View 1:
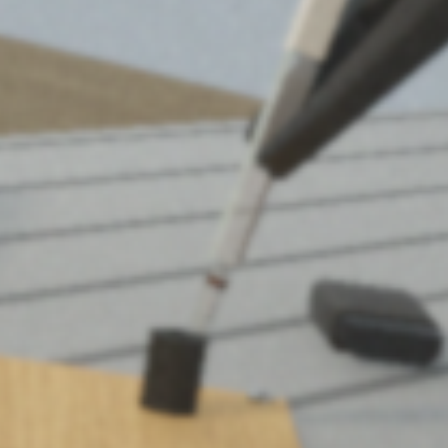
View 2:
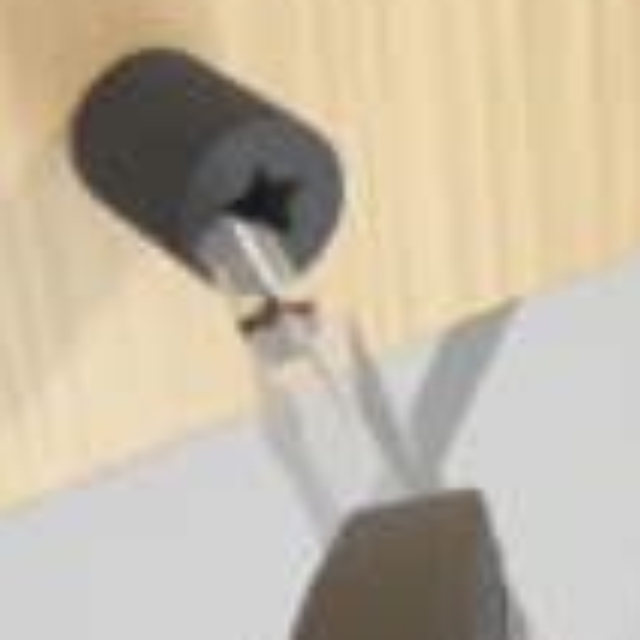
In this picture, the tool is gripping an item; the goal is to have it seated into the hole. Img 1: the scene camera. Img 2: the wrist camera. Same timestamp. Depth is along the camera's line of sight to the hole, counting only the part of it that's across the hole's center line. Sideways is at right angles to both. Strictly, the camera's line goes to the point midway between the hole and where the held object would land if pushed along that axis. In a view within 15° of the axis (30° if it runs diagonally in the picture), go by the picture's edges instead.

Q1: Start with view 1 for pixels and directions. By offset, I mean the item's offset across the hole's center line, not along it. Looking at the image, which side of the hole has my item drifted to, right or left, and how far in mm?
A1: Right, 3 mm
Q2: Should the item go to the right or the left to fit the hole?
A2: It should go to the left.
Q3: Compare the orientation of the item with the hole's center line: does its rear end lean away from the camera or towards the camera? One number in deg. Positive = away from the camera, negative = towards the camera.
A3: 10.7
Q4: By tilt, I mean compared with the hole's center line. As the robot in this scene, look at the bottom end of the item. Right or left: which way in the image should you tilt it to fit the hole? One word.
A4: right
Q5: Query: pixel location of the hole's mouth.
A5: (179, 334)
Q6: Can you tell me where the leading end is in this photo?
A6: (197, 330)
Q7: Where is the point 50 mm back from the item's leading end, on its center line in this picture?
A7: (295, 72)
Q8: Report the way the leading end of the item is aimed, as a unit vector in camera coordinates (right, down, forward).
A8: [-0.36, 0.93, -0.07]
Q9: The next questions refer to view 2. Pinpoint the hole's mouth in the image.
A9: (264, 208)
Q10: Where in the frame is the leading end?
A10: (225, 232)
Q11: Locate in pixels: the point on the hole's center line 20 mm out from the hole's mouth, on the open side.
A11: (467, 346)
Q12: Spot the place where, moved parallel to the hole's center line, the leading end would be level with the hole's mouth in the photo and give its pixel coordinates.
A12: (216, 225)
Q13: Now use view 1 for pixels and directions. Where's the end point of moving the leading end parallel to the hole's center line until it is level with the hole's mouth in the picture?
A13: (196, 337)
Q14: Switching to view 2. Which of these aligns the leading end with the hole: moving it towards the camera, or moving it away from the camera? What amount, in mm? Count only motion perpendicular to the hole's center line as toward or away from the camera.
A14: away, 2 mm
